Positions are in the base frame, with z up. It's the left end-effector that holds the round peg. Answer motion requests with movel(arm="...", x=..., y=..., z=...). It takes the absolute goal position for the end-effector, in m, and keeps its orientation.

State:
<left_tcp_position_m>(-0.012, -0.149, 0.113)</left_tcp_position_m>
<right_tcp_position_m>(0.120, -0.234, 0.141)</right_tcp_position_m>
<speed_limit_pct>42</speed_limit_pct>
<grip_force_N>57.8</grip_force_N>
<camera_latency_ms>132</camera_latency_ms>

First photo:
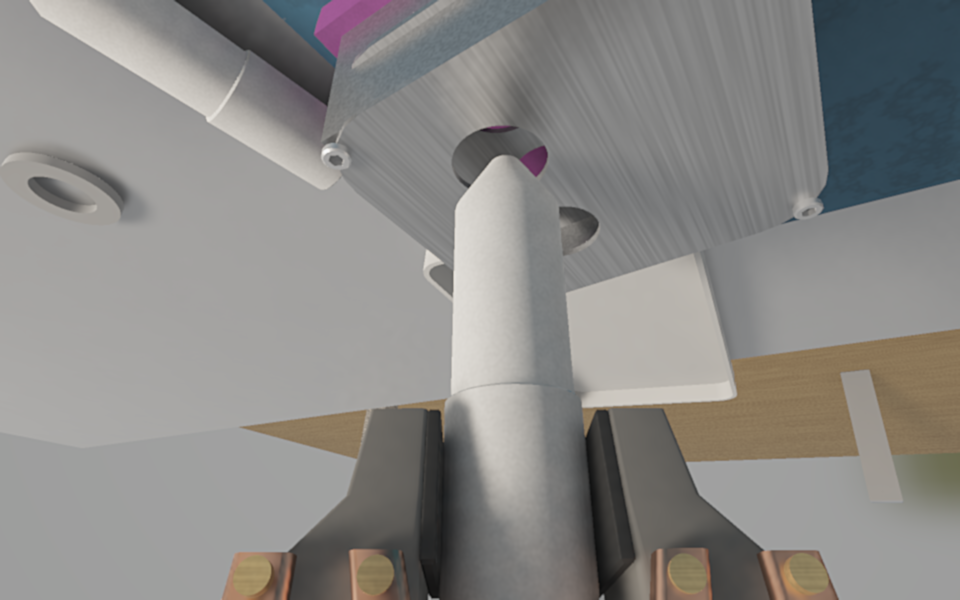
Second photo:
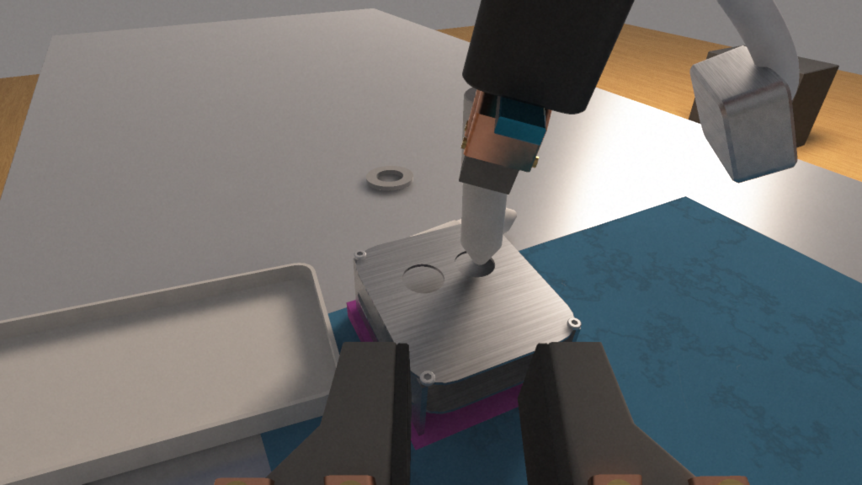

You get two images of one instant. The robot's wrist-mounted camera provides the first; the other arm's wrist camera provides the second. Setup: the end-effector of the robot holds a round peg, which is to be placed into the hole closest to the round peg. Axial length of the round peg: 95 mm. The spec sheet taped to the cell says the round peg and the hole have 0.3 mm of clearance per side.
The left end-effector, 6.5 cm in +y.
movel(arm="left", x=-0.012, y=-0.084, z=0.113)
